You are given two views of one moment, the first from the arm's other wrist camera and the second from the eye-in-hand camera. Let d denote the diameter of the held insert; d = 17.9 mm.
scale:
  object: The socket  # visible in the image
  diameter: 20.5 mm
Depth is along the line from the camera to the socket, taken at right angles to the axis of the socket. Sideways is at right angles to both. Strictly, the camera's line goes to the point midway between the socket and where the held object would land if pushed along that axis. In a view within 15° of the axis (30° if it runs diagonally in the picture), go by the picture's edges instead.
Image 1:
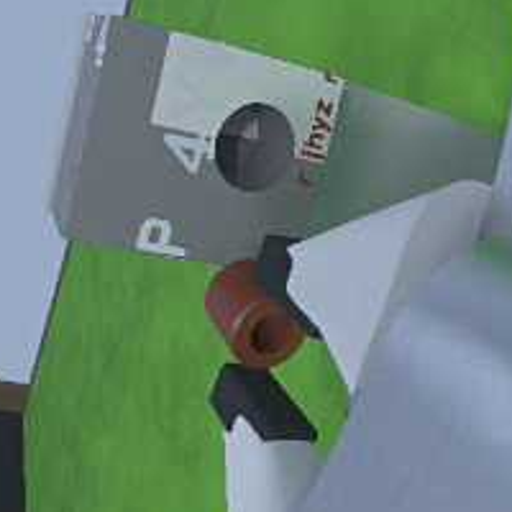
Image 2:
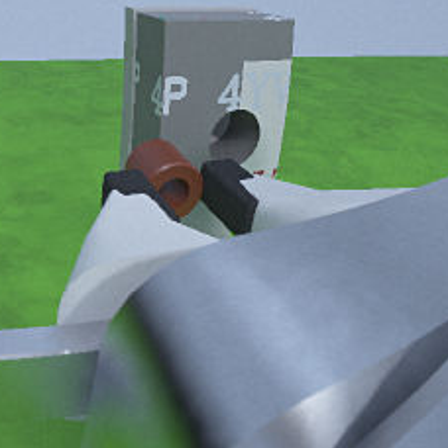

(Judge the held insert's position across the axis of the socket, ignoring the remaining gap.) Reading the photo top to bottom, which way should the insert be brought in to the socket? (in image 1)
Toward the top
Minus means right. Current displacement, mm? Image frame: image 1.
2.7 mm
